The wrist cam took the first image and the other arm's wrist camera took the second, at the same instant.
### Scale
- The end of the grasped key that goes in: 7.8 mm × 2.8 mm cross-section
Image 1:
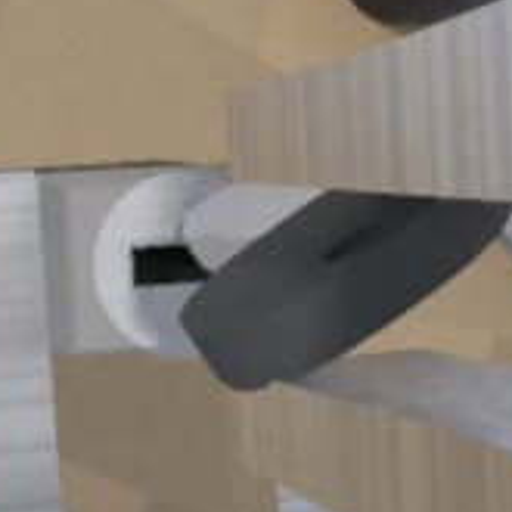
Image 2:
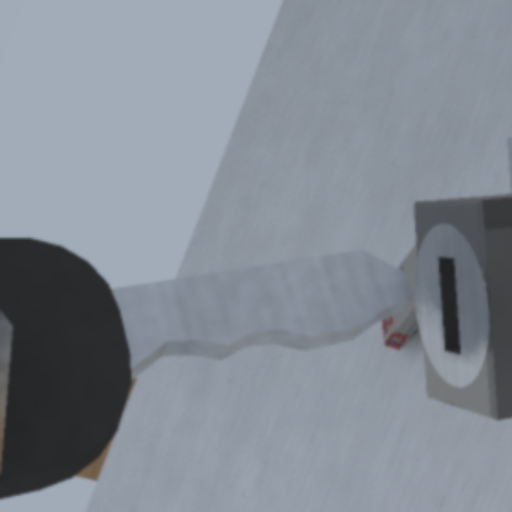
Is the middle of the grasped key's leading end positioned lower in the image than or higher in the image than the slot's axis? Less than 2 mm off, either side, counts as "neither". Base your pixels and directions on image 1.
Higher

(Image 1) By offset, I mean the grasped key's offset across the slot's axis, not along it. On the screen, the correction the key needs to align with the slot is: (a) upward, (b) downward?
(b) downward

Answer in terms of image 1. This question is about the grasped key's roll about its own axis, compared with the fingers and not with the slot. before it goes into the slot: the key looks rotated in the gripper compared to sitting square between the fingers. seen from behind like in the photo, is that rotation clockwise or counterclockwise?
counterclockwise

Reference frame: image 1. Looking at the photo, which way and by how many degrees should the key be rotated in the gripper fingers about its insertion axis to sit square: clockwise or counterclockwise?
clockwise, 31°

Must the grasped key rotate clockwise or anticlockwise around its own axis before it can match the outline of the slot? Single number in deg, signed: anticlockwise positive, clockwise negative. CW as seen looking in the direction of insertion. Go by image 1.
-31

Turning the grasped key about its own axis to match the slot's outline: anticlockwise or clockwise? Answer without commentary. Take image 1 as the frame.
Clockwise

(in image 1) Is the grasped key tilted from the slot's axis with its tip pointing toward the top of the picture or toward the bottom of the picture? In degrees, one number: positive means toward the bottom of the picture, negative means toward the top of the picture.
-1

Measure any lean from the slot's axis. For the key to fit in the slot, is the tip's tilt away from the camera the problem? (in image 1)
Yes

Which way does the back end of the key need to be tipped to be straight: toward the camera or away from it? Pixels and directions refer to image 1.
The back end needs to be tipped away from the camera.

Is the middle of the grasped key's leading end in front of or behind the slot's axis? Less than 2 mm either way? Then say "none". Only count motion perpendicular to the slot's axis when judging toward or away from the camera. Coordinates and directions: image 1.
none
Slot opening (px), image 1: (183, 263)
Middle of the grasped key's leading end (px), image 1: (207, 221)
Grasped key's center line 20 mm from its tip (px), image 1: (278, 242)
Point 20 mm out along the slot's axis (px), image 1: (266, 286)
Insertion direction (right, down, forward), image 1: [-0.23, 0.00, 0.97]
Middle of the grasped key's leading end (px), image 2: (403, 291)
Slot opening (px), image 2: (449, 305)
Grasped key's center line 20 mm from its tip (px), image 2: (173, 332)
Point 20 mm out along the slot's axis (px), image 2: (217, 333)
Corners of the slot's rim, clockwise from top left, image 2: (438, 256), (454, 257), (461, 354), (445, 350)
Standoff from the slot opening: 2.7 mm
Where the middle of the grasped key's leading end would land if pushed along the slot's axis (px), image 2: (432, 288)
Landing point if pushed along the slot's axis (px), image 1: (197, 219)

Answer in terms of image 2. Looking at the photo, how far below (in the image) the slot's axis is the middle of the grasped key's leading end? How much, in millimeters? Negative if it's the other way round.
-1.6

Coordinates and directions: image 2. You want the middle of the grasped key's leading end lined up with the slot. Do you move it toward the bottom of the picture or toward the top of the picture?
Down

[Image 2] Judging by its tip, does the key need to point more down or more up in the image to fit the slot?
down

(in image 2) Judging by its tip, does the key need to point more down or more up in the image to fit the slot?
down
